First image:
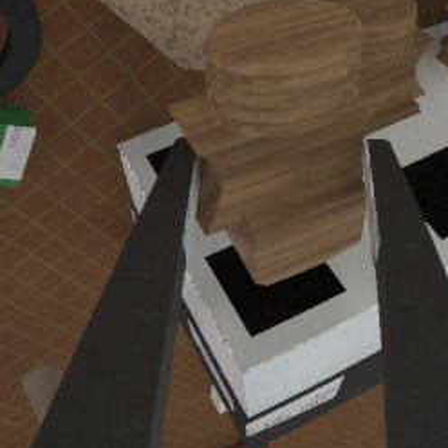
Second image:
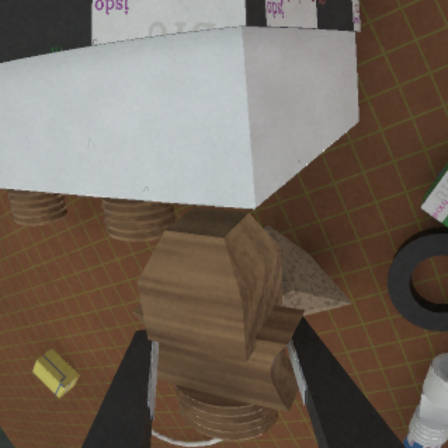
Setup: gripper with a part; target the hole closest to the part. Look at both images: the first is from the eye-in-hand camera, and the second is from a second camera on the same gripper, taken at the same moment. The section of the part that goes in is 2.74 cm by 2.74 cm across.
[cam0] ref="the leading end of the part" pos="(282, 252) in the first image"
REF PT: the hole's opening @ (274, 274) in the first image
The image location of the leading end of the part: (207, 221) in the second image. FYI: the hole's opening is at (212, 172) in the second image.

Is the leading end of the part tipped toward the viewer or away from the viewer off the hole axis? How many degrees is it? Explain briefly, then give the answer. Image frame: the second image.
Leading end at (207, 221)
50 mm back along its center line: (223, 377)
If it were straight, that would be at (227, 382)
The difference has a component of 5.4 px away from the viewer
At about 2.12 px/mm, that's 5.4 / 2.12 = 2.5 mm
Its rear end leans asin(2.5 / 50) = 3° that way, so its leading end points toward the viewer
Final answer: Toward, 3°
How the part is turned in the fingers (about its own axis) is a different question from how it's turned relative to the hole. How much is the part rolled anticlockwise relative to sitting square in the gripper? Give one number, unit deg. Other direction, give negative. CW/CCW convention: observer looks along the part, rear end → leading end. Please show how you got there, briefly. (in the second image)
Across its leading end, its midline runs from (180, 218) to (237, 224)
Square in the fingers, that would run from (176, 223) to (239, 218)
So it's rolled about 28° anticlockwise
Final answer: 28
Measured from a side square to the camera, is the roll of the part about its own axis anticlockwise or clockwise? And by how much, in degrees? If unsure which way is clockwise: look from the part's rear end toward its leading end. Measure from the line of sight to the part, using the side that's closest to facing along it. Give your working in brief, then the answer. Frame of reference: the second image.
Across its leading end, its midline runs from (180, 218) to (237, 224)
Square to the camera, that would run from (176, 224) to (239, 218)
So it's rolled about 28° anticlockwise
Final answer: Anticlockwise, 28°
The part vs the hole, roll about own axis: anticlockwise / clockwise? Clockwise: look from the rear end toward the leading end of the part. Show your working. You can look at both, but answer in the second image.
Across its leading end, its midline runs from (180, 218) to (237, 224)
Matched to the hole, that would run from (180, 217) to (236, 225)
So it's rolled about 2° clockwise
Final answer: Clockwise
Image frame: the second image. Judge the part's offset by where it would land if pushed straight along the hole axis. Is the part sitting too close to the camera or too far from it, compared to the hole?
Too close
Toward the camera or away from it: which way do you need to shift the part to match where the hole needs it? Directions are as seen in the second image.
Away
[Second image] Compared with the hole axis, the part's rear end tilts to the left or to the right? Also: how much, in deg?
Left, 1°
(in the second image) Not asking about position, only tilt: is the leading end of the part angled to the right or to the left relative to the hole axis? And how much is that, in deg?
Right, 1°
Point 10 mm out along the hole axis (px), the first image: (273, 252)
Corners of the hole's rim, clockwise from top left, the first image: (204, 257), (293, 217), (346, 290), (251, 337)
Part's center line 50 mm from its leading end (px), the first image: (284, 95)
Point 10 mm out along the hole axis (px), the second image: (216, 212)
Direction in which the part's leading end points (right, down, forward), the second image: [-0.05, -0.94, -0.32]
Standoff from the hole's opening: 11.7 mm
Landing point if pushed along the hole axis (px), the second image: (202, 174)
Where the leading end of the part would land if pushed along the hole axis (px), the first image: (282, 277)
